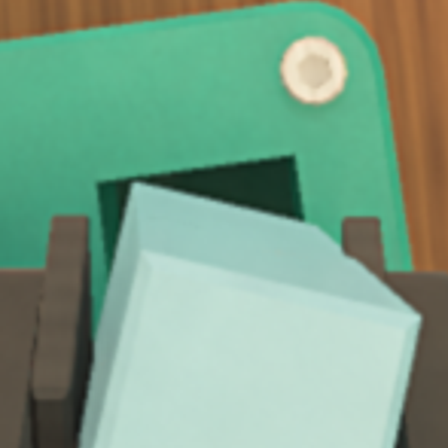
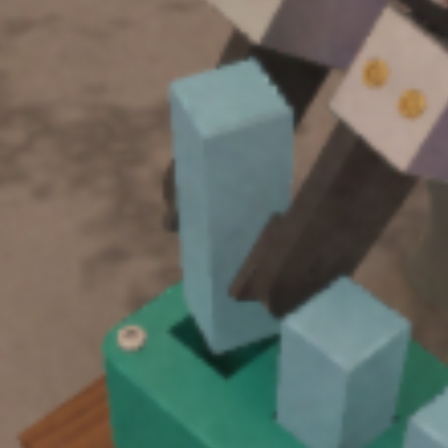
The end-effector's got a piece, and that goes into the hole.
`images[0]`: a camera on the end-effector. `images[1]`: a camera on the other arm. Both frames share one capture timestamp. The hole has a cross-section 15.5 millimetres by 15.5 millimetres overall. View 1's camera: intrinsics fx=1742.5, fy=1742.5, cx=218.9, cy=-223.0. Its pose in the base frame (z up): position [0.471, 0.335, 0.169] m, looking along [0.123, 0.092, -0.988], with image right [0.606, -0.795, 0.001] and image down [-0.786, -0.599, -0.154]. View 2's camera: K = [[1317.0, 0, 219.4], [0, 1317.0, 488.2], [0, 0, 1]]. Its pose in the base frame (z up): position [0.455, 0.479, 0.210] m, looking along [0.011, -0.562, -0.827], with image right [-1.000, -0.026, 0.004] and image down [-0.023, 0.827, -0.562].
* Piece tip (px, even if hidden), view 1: (202, 297)
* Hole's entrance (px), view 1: (209, 271)
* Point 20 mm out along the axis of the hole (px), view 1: (207, 309)
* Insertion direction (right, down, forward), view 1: [0.00, 0.15, 0.99]
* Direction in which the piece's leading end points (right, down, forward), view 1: [-0.06, 0.16, 0.99]
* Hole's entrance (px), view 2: (227, 332)
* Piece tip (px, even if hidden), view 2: (236, 317)
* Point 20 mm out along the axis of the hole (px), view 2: (228, 251)
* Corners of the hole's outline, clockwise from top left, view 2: (166, 330), (229, 286), (289, 333), (226, 380)
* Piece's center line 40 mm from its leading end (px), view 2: (231, 131)
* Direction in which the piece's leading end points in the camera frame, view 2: [0.03, 0.60, 0.80]
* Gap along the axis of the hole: 3.2 mm
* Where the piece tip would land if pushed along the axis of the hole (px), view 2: (236, 329)
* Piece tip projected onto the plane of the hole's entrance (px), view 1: (202, 291)

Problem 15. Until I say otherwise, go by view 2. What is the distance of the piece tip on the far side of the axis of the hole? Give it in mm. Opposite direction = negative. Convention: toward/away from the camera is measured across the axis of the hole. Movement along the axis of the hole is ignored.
0.5

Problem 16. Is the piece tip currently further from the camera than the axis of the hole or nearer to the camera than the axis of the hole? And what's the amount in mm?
Further, 0.5 mm

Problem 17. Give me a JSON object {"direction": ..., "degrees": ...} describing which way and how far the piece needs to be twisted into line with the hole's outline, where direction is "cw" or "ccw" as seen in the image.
{"direction": "ccw", "degrees": 21}

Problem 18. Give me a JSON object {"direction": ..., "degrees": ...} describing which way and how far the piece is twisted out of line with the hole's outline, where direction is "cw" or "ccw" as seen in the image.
{"direction": "cw", "degrees": 21}

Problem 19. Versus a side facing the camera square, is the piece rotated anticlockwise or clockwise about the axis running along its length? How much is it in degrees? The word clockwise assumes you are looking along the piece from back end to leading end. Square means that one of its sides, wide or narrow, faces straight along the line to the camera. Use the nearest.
Anticlockwise, 22°

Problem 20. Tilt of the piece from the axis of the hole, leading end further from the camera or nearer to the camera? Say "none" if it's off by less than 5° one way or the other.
none

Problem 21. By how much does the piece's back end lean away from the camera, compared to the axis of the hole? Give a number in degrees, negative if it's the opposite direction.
2

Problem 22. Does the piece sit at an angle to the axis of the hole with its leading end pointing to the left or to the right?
Right

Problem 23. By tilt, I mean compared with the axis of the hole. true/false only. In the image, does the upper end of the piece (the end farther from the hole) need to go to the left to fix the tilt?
false

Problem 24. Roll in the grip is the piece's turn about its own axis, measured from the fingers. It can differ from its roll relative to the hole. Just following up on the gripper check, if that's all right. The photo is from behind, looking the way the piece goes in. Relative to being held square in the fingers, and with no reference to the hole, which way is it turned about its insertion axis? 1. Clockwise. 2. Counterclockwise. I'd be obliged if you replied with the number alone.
1

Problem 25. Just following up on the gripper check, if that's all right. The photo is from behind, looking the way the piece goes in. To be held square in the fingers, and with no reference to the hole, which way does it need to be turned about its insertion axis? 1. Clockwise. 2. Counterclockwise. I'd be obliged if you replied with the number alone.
2
